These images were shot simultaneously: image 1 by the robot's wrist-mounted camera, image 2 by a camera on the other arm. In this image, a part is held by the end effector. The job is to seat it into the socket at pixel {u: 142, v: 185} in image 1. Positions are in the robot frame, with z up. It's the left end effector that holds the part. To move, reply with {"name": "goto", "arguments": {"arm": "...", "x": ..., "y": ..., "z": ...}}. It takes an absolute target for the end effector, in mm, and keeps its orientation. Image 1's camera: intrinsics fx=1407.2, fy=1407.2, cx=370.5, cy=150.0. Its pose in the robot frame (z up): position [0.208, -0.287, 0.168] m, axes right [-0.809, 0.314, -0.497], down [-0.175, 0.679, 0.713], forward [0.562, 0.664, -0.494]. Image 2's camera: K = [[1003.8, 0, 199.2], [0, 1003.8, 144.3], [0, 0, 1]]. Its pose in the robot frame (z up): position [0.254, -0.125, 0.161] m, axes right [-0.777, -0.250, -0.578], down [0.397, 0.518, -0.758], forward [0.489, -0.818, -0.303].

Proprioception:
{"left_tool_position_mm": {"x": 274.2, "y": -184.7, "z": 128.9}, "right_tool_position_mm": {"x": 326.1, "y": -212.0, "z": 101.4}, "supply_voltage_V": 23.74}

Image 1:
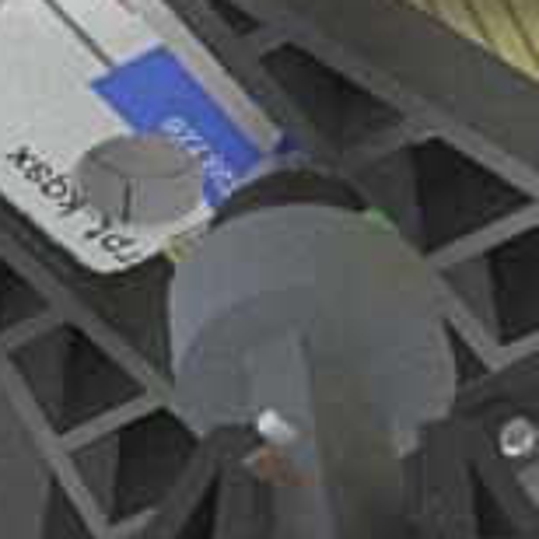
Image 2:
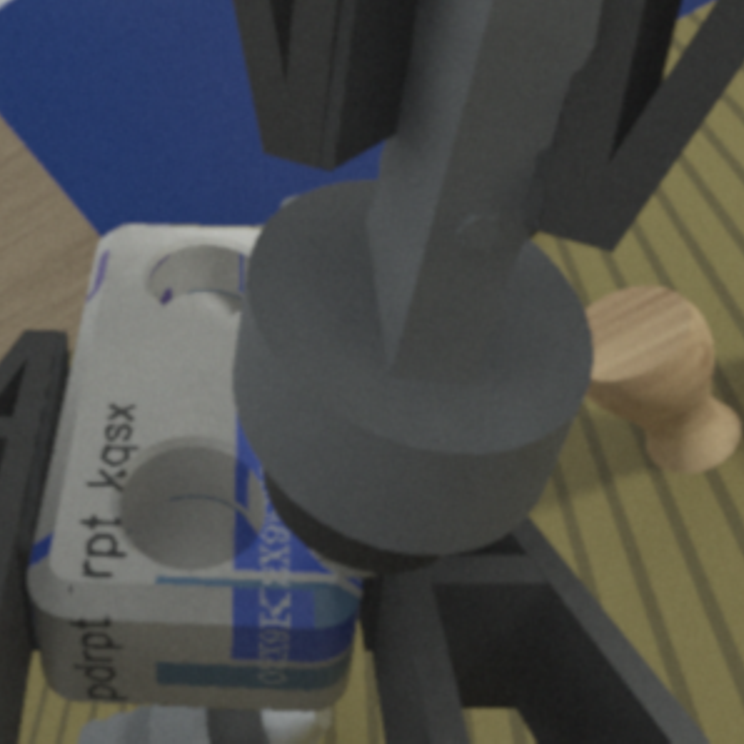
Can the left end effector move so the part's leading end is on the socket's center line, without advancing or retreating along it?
{"name": "goto", "arguments": {"arm": "left", "x": 286.6, "y": -187.6, "z": 138.0}}

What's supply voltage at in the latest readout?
23.74 V
